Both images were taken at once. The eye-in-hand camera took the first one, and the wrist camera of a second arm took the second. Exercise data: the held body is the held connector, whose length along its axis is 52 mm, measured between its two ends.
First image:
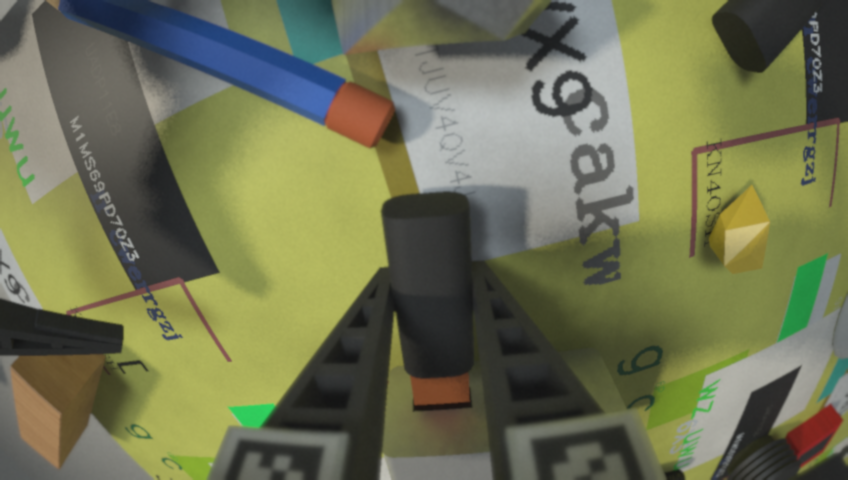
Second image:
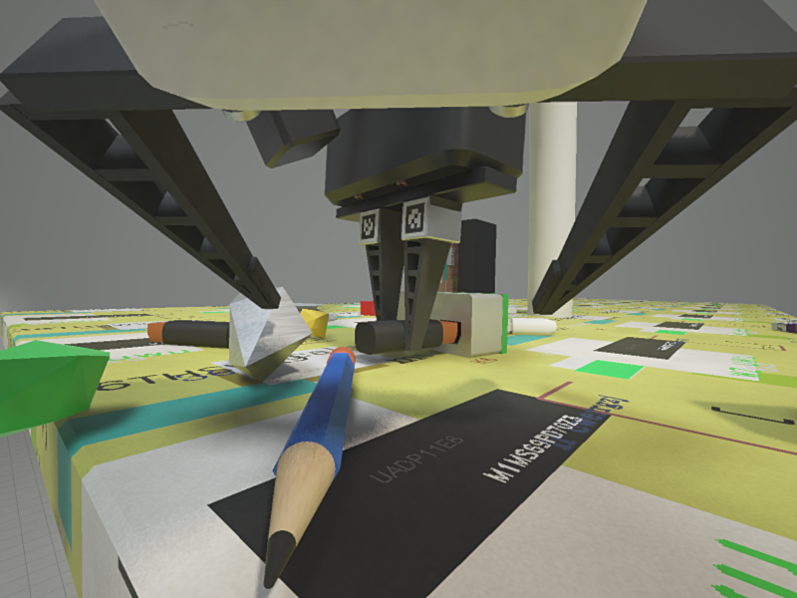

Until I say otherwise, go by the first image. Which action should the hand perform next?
It's lined up and straight, so push it straight in.
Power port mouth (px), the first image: [441, 393]
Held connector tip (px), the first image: [441, 389]
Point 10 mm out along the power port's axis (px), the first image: [439, 367]
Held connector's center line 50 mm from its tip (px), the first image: [425, 215]
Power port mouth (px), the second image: [450, 331]
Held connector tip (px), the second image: [447, 331]
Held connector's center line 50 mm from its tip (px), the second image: [369, 337]
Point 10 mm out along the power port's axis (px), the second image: [436, 333]
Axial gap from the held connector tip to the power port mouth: 2.1 mm
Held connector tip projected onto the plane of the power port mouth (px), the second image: [450, 331]
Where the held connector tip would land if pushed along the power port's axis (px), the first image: [441, 394]
